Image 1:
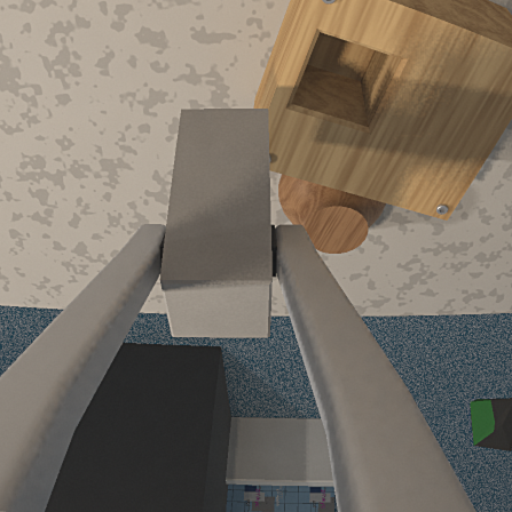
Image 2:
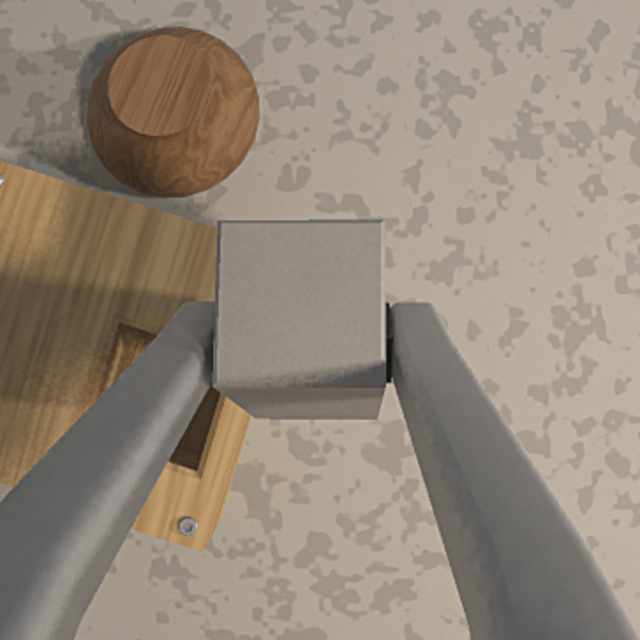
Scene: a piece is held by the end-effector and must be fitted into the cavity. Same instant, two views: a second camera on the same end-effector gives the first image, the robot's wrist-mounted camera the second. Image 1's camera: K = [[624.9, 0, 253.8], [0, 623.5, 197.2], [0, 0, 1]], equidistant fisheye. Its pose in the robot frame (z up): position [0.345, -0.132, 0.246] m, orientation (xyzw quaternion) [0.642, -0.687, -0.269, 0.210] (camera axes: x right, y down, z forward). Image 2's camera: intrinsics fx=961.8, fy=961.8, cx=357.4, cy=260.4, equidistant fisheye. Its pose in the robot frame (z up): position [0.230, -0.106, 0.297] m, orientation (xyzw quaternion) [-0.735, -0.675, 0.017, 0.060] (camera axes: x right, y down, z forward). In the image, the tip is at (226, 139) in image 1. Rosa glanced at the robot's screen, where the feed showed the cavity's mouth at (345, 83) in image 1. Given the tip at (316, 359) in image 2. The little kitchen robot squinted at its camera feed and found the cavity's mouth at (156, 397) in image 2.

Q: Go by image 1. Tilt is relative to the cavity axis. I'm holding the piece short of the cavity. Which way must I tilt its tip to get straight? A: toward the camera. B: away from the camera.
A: B
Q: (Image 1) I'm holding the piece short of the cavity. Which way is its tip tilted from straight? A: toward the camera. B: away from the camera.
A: A
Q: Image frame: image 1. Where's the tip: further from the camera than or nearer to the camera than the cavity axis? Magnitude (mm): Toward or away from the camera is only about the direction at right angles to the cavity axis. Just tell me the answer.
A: further, 9.3 mm
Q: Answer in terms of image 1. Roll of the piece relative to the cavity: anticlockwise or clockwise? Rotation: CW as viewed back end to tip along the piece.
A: anticlockwise
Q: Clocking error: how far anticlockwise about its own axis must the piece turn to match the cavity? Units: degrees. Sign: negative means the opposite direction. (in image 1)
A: -17
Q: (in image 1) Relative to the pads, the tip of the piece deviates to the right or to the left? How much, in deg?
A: 0°
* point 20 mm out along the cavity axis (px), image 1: (349, 113)
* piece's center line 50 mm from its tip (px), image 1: (220, 259)
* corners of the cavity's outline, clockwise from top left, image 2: (118, 322), (231, 358), (196, 472), (84, 435)
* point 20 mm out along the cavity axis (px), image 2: (144, 399)
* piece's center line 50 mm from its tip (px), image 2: (305, 321)
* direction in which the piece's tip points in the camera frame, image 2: [0.00, 0.24, 0.97]
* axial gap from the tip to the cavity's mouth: 23.6 mm
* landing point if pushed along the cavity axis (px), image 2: (315, 360)
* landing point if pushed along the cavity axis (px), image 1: (232, 103)
